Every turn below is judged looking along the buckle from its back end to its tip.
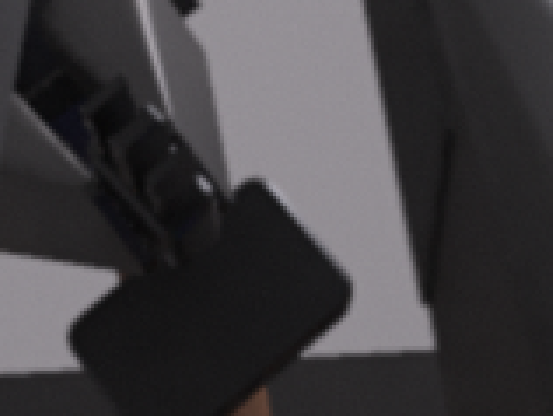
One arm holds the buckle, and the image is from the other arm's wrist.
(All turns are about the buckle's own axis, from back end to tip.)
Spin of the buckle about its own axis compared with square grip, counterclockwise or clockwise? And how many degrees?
Clockwise, 4.2°
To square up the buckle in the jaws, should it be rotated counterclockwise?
Yes
